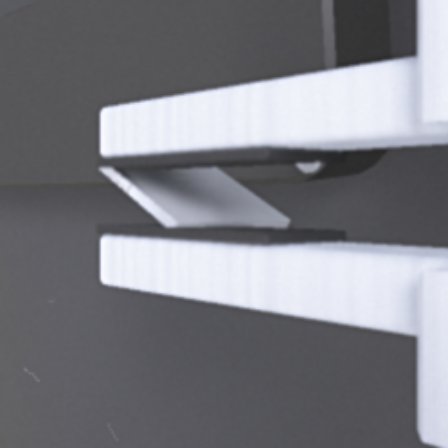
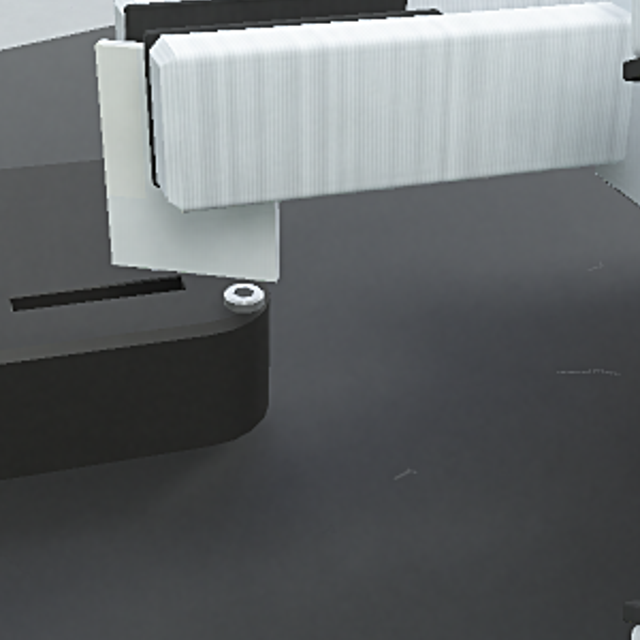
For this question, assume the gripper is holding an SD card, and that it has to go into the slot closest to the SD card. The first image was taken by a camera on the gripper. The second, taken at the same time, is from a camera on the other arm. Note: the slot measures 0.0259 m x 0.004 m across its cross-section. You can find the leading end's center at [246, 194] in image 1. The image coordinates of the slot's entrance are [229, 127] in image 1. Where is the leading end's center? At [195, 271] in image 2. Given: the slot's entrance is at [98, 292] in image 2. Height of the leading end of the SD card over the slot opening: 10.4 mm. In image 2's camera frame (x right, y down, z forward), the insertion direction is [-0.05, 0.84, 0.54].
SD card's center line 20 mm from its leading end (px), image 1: [179, 193]
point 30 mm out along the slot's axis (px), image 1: [135, 133]
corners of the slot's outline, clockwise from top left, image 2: [9, 297], [180, 275], [186, 288], [12, 310]
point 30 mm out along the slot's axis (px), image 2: [86, 107]
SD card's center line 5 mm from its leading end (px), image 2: [194, 238]
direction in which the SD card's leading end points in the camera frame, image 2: [-0.01, 0.88, 0.47]
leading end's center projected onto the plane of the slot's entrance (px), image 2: [197, 333]
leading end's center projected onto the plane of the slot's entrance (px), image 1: [277, 189]
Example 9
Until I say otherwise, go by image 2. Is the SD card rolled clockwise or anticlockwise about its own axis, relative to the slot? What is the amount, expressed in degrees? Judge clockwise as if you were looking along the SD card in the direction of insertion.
31 degrees clockwise
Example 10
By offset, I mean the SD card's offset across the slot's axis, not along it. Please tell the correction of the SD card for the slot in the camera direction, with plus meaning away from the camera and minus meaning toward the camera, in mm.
+12.6 mm
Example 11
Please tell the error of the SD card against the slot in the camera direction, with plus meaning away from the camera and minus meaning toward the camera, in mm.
-12.6 mm
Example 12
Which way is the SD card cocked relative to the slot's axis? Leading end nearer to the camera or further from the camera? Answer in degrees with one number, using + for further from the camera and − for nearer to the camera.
-5
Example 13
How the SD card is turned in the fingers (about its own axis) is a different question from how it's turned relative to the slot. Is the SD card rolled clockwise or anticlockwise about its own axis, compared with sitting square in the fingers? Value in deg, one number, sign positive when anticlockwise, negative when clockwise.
-31
